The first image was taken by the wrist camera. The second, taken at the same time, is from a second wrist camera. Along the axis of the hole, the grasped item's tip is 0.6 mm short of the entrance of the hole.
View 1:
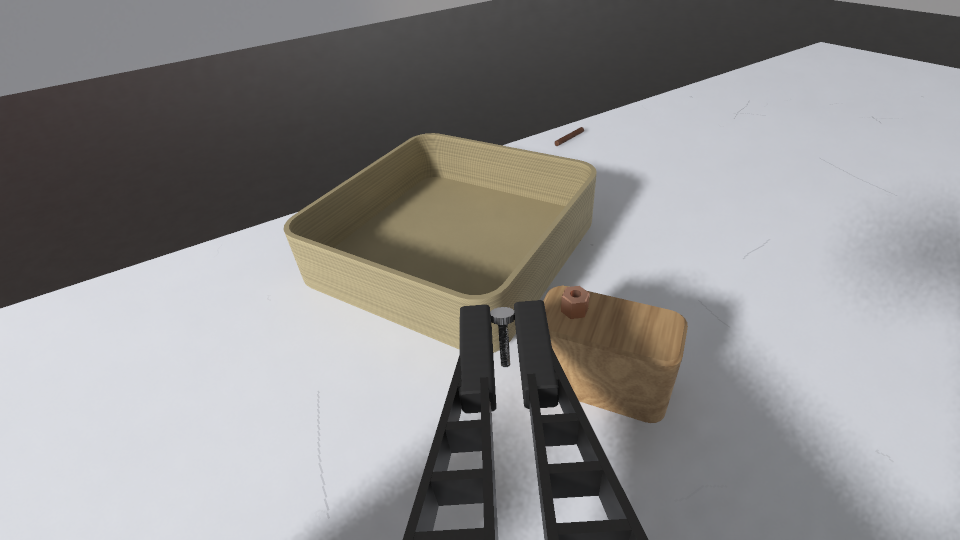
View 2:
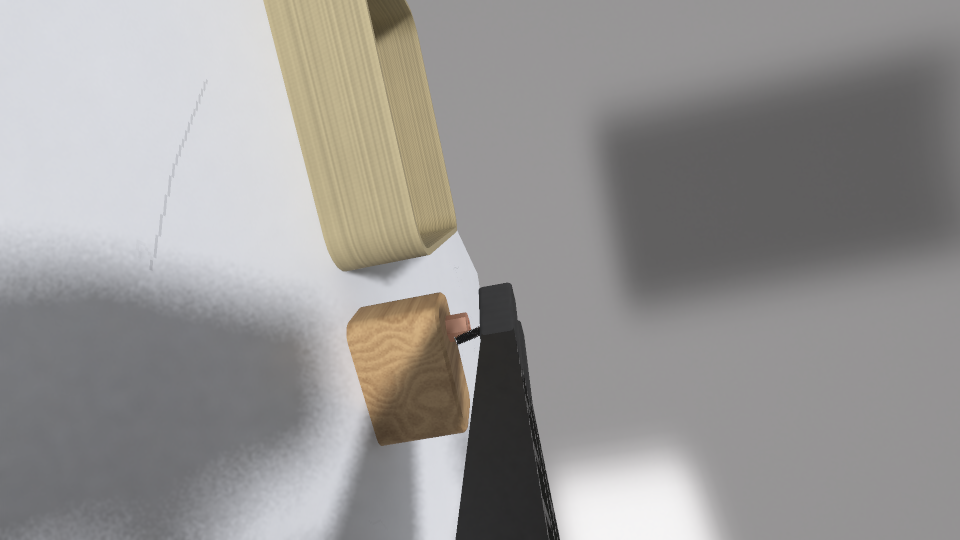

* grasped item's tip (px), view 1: (505, 364)
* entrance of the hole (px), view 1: (575, 293)
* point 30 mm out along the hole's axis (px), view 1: (581, 221)
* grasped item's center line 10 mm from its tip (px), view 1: (503, 335)
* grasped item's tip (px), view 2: (455, 341)
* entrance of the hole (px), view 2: (468, 325)
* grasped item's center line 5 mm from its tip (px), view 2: (471, 334)
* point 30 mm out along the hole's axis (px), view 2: (549, 310)
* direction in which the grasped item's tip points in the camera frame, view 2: [-0.91, 0.38, -0.15]
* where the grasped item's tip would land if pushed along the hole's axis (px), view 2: (453, 341)
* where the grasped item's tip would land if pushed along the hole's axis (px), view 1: (505, 366)
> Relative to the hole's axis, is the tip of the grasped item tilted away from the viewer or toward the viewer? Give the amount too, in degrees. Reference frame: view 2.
12° toward
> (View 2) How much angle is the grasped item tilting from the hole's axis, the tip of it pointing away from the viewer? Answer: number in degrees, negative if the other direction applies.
-12
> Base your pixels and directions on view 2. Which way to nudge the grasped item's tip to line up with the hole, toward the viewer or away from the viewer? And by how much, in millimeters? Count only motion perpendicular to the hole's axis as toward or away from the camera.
39.8 mm away
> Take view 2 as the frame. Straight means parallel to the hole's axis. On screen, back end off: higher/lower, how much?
Higher, 13°
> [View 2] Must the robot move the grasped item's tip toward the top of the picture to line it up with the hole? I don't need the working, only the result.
yes
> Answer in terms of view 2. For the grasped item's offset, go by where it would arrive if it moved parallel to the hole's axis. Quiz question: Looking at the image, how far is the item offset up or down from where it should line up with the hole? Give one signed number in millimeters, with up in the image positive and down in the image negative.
-4.4 mm
